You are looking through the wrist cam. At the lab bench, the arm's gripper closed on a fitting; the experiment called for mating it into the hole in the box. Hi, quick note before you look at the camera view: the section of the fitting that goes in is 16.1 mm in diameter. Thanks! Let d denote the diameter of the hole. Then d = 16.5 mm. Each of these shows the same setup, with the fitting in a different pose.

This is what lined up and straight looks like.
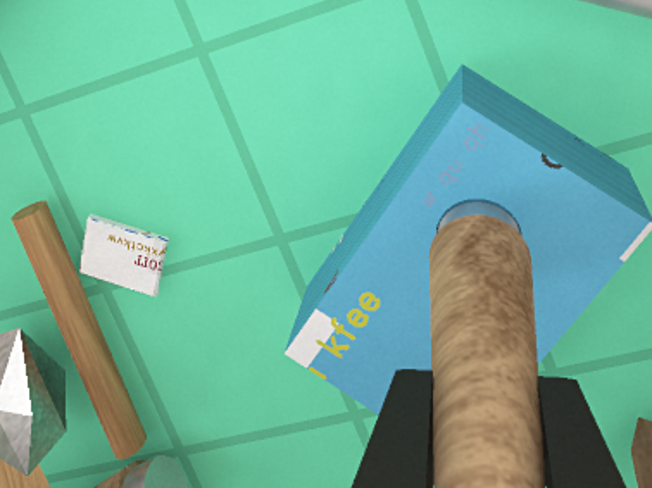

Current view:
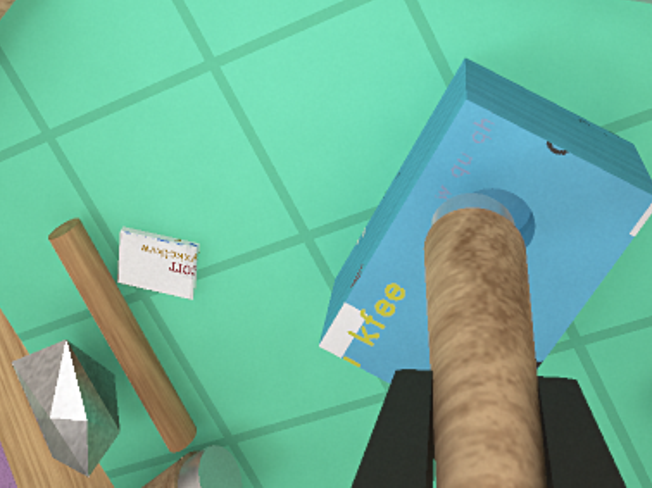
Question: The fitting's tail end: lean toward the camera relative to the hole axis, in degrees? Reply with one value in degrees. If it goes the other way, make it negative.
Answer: 0.0
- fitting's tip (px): (472, 228)
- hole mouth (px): (493, 224)

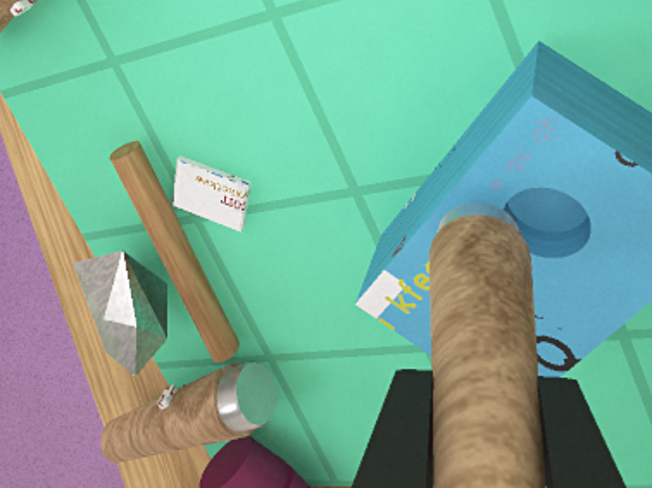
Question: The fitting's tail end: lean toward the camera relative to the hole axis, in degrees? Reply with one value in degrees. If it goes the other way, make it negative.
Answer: 10.4
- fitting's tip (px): (478, 238)
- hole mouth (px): (545, 223)

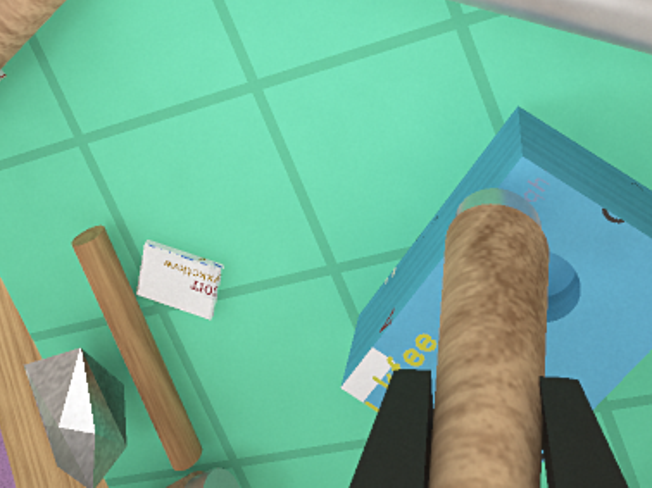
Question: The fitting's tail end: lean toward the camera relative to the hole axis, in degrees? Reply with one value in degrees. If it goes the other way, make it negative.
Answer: -2.4
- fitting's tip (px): (497, 223)
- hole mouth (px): (536, 286)
